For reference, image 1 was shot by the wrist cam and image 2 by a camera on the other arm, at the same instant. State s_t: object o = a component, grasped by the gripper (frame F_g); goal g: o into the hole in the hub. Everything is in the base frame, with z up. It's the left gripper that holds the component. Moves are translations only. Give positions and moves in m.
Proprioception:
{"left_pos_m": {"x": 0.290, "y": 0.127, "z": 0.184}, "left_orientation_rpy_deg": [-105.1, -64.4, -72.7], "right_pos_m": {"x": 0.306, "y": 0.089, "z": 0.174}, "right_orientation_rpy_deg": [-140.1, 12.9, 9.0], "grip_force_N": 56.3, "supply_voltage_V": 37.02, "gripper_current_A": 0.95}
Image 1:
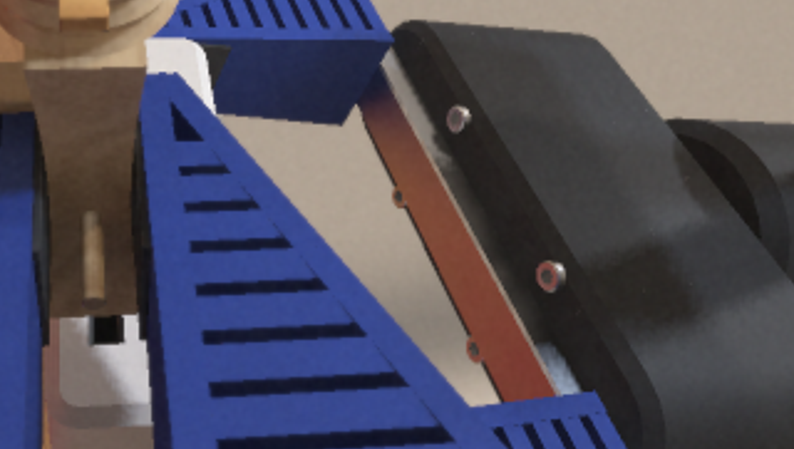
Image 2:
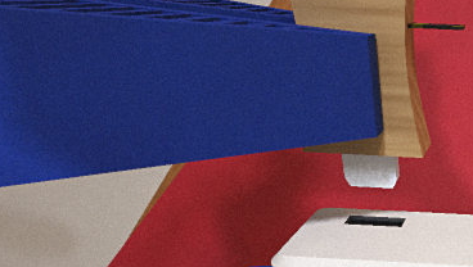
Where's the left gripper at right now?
{"x": 0.290, "y": 0.127, "z": 0.184}
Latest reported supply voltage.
37.02 V
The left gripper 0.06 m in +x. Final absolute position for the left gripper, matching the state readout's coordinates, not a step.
{"x": 0.350, "y": 0.127, "z": 0.184}
